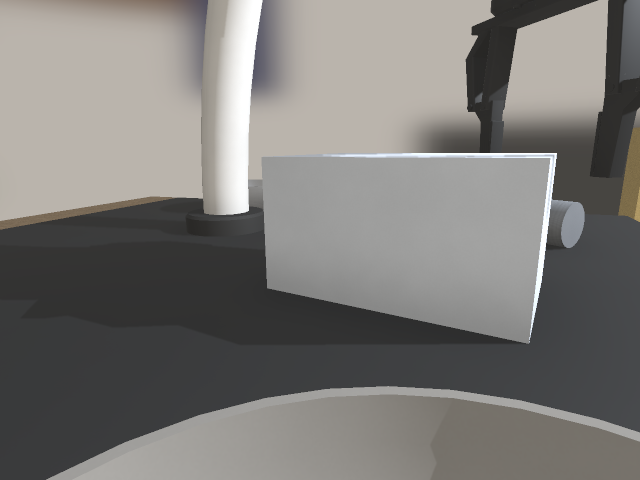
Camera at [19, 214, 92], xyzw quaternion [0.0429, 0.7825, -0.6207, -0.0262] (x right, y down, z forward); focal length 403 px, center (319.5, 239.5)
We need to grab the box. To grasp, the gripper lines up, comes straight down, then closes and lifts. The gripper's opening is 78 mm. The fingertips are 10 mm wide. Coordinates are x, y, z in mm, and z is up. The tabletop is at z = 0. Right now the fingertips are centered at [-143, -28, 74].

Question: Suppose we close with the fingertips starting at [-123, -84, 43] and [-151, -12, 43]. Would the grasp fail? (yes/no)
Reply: yes

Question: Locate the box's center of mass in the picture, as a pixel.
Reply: [408, 222]
